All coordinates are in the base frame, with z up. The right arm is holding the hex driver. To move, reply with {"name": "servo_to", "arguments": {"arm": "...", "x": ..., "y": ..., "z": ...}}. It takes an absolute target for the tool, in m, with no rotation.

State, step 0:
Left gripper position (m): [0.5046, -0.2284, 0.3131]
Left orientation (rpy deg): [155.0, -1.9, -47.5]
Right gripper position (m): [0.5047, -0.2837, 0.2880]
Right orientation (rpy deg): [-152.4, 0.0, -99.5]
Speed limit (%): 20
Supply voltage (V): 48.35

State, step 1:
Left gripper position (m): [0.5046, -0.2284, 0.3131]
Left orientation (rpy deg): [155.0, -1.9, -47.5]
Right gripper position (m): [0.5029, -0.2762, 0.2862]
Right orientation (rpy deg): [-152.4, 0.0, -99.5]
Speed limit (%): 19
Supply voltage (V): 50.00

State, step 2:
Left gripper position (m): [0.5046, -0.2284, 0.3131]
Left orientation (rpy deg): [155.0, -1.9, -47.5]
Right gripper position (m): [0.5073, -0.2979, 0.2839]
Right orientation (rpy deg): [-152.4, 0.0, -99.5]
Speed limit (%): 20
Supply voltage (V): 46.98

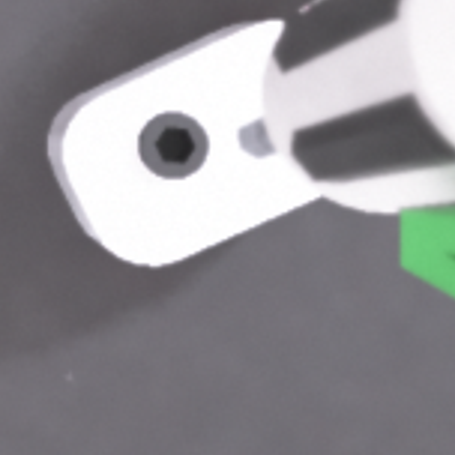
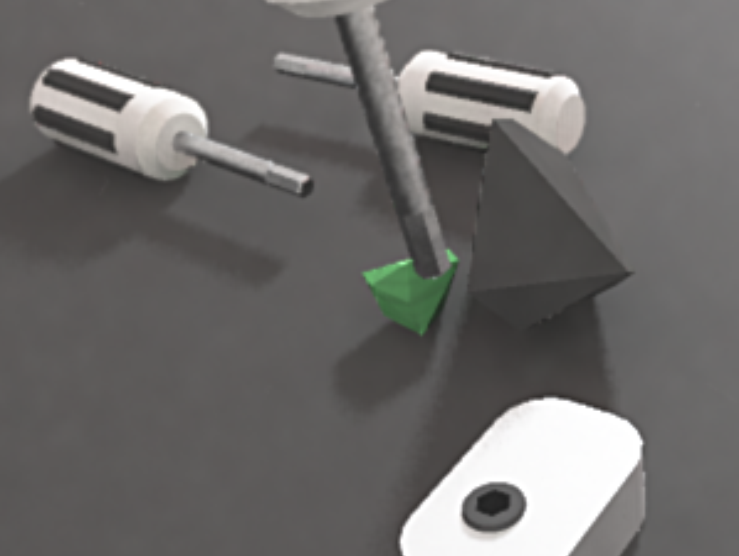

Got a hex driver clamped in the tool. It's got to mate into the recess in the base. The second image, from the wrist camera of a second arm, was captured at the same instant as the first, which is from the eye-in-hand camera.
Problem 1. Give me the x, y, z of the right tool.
[0.5073, -0.2979, 0.2839]

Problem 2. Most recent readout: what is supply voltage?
46.98 V

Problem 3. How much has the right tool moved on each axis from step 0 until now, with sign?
[0.0026, -0.0142, -0.0041]
